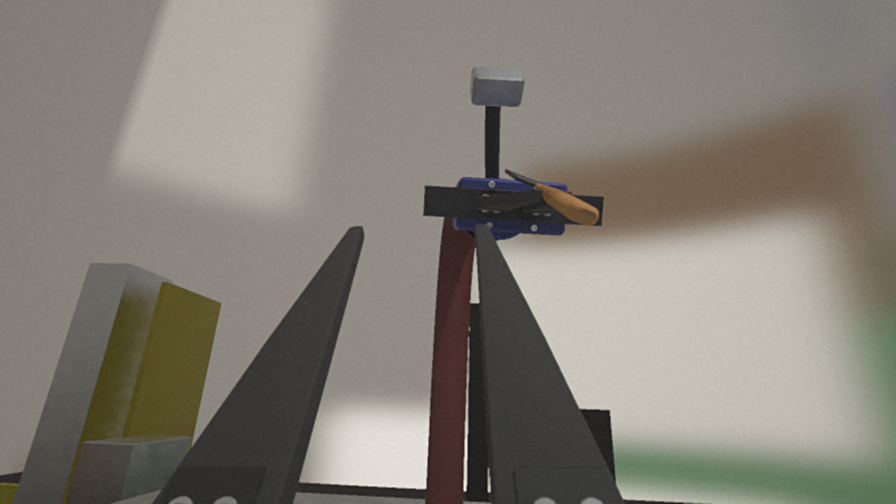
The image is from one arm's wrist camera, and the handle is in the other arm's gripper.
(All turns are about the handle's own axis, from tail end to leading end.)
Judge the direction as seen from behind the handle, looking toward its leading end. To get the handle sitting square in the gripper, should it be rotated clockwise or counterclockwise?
clockwise
